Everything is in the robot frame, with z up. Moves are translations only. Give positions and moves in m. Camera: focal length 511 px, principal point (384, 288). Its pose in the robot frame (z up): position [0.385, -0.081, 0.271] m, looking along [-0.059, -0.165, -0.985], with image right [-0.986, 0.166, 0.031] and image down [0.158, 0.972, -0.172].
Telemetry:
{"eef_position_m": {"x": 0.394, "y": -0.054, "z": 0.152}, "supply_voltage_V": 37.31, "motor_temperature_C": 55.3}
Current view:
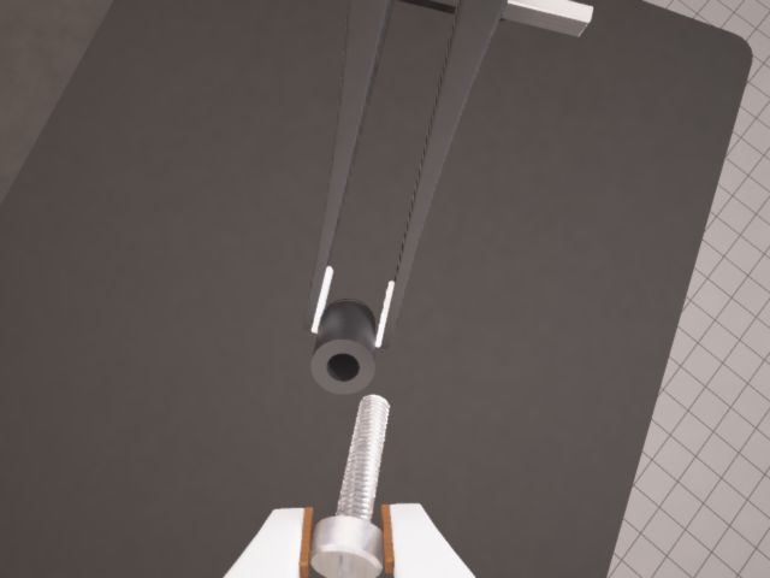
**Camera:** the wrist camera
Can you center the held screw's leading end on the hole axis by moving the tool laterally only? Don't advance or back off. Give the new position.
{"x": 0.403, "y": -0.058, "z": 0.154}
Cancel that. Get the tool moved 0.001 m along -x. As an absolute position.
{"x": 0.393, "y": -0.054, "z": 0.152}
